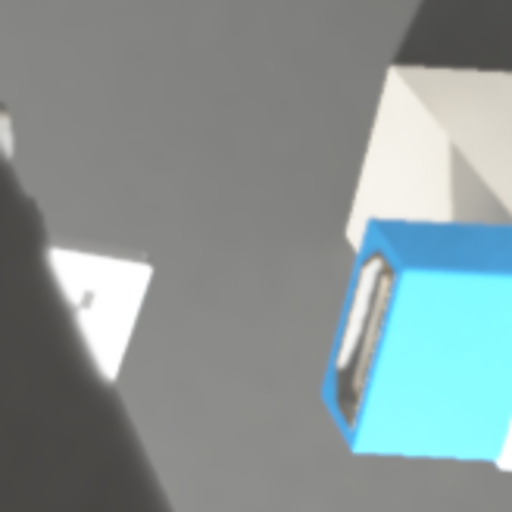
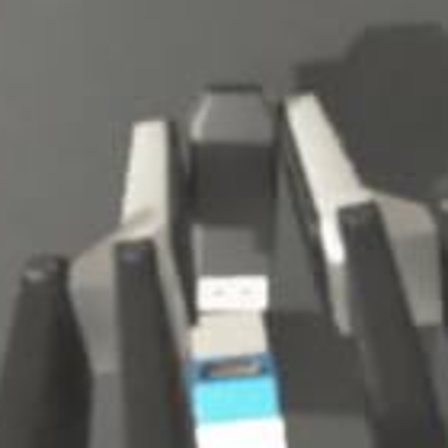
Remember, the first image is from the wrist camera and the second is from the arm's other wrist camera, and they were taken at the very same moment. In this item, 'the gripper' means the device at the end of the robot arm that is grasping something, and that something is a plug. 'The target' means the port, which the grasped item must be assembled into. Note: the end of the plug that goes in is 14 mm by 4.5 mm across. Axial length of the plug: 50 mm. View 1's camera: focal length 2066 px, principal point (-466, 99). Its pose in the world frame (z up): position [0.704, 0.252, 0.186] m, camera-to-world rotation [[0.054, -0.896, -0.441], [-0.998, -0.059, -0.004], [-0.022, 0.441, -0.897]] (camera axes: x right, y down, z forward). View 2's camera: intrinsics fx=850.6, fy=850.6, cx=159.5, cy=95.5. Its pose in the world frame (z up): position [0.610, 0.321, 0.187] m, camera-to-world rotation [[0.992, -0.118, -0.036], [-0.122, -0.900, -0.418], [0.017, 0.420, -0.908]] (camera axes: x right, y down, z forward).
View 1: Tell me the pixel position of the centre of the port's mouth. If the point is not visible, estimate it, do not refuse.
(360, 334)

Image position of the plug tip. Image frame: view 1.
(123, 325)

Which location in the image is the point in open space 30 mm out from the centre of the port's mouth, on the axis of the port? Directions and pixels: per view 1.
(9, 313)

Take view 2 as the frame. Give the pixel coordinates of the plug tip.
(231, 303)

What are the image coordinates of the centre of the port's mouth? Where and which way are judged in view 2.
(232, 368)

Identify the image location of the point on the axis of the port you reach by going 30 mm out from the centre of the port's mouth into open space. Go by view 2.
(220, 262)

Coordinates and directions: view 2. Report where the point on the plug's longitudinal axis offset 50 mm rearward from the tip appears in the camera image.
(234, 89)

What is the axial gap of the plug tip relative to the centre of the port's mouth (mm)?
21.2 mm

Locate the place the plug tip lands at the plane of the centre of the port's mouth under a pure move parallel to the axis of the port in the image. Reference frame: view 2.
(239, 377)

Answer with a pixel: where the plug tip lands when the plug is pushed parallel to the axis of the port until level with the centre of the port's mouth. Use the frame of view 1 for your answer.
(376, 339)

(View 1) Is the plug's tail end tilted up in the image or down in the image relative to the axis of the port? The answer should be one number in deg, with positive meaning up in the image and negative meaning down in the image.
6.6

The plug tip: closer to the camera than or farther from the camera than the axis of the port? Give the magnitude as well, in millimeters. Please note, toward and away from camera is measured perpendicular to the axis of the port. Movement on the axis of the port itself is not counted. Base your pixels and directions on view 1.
closer, 3.3 mm

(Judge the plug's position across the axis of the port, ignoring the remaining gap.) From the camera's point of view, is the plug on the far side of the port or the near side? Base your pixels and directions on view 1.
The near side

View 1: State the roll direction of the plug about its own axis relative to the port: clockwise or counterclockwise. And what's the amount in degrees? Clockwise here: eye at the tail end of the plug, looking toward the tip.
clockwise, 0.6°
